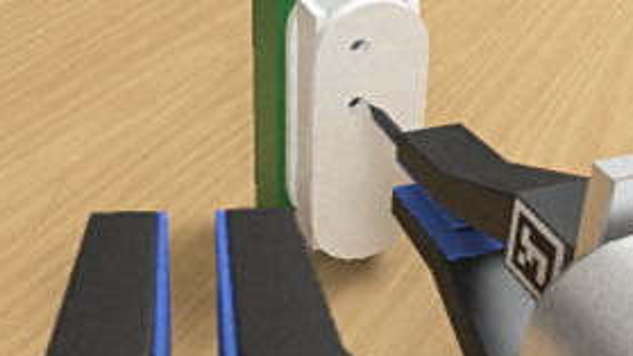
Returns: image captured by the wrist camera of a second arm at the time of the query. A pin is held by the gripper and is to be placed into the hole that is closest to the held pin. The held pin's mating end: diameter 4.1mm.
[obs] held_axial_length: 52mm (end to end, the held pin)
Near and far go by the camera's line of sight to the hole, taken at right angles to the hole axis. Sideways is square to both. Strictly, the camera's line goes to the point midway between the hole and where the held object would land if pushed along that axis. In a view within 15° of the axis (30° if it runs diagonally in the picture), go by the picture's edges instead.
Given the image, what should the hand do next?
Tilt the pin's tail end 2° towards the camera, pivoting on its leading end. Move the pin 2.7 mm left. Then push it straight in.

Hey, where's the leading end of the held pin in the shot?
(369, 104)

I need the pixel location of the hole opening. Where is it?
(357, 105)

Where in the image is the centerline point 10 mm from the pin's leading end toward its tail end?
(385, 123)

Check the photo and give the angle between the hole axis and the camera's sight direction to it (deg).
38

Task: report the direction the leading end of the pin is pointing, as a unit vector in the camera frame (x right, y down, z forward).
[-0.31, -0.46, 0.84]

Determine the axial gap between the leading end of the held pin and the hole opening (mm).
3.3

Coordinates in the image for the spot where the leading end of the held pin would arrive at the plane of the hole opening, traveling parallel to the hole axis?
(364, 98)
